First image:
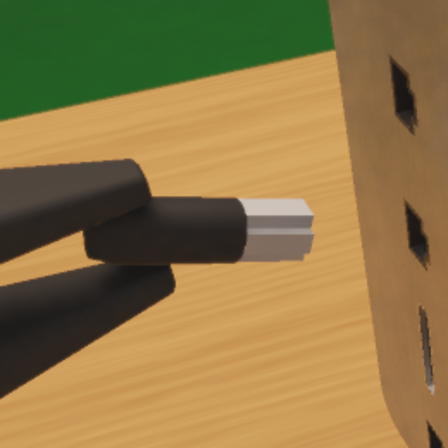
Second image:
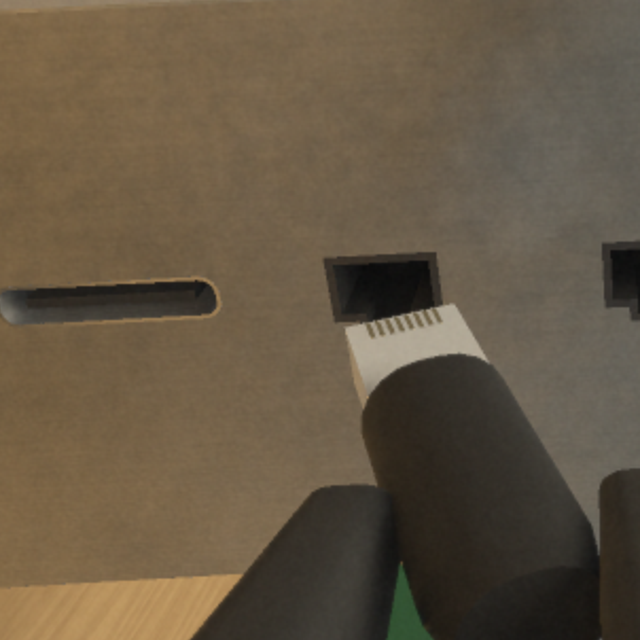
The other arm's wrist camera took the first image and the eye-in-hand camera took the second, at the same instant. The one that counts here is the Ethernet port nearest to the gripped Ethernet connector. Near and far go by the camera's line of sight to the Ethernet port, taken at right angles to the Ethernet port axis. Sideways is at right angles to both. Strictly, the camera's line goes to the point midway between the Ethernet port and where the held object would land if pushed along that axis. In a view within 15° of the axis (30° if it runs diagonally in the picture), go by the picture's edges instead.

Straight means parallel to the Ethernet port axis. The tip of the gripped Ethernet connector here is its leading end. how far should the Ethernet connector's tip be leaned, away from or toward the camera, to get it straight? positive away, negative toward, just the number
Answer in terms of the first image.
-12°
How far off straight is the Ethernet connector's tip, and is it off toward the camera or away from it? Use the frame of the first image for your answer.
12°, away from the camera
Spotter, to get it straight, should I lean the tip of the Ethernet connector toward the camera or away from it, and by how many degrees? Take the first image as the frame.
Toward the camera, 12°
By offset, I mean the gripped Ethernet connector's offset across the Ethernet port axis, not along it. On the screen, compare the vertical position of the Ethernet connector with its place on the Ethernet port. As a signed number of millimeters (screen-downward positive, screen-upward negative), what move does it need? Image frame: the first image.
+8.9 mm
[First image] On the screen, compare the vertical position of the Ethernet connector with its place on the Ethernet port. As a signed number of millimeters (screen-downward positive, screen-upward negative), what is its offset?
-8.9 mm
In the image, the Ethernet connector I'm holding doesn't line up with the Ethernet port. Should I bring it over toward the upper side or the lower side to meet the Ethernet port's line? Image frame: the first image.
lower
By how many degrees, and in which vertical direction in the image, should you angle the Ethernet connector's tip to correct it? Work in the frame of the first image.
17° up
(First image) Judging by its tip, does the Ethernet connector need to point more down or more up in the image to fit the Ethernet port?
up
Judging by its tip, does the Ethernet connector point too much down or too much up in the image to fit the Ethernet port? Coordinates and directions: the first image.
down
